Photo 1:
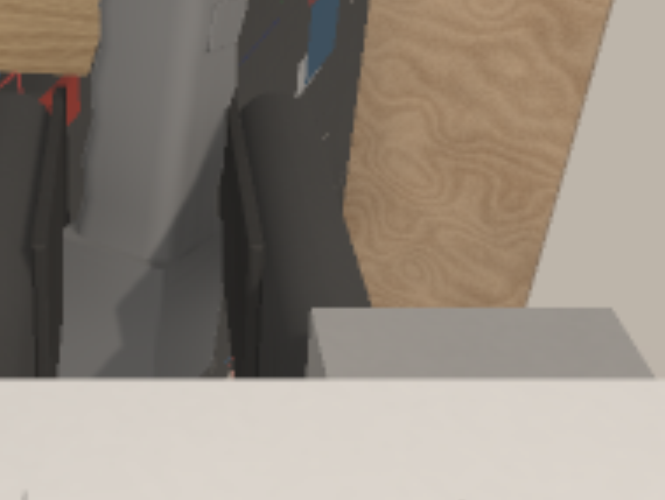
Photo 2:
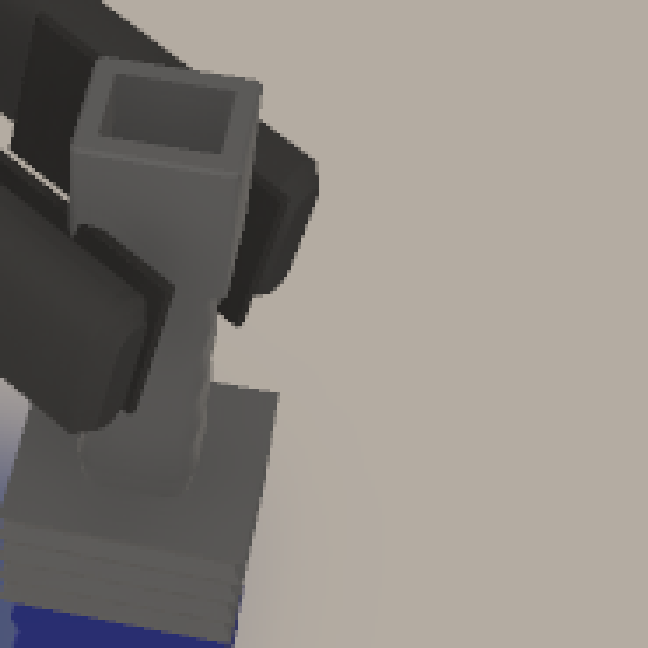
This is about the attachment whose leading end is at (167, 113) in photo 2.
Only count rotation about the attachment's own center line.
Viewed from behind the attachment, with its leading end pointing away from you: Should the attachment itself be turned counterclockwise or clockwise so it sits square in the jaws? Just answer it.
Counterclockwise

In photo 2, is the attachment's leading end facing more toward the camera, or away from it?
Toward

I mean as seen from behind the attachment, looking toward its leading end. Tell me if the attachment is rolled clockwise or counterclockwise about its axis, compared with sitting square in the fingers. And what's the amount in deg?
Clockwise, 29°
